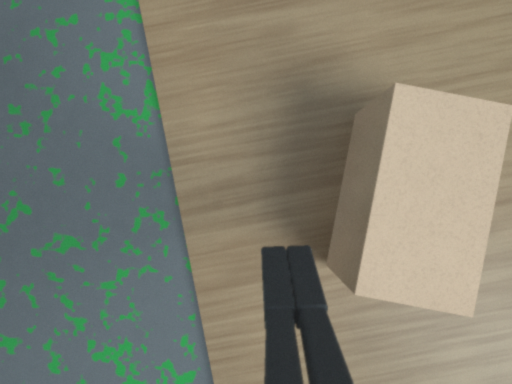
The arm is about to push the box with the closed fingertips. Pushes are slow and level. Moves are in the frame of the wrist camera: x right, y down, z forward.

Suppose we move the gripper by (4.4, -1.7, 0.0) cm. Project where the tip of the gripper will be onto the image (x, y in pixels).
(409, 206)

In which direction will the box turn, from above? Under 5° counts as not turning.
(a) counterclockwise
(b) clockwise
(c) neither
a
